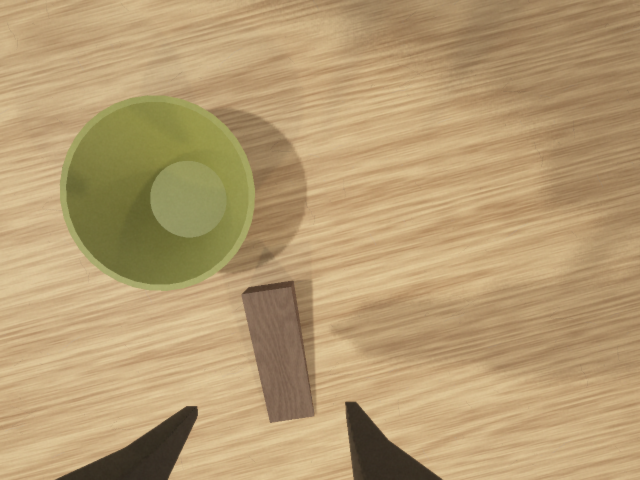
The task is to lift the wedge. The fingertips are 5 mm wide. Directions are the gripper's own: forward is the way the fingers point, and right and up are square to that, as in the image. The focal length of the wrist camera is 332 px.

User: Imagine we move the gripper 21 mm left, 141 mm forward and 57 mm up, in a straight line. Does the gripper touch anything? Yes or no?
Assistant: Yes
